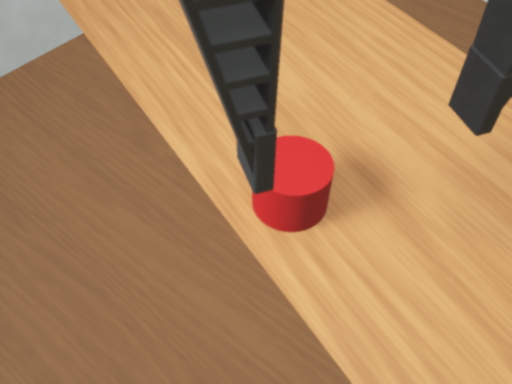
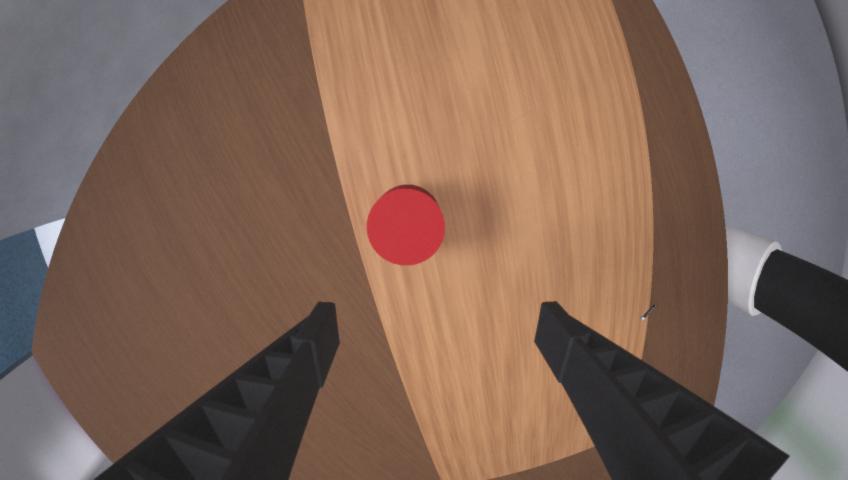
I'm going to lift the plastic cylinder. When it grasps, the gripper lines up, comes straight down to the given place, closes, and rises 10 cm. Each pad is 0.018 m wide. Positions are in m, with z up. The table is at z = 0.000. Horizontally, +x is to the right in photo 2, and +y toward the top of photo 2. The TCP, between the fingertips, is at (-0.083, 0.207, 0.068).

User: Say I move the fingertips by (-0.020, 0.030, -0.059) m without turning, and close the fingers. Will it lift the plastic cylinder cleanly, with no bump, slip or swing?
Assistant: Yes

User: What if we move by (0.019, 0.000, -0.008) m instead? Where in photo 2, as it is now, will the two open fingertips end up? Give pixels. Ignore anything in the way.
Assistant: (385, 316) and (568, 311)

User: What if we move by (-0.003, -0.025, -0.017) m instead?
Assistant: (345, 349) and (512, 348)
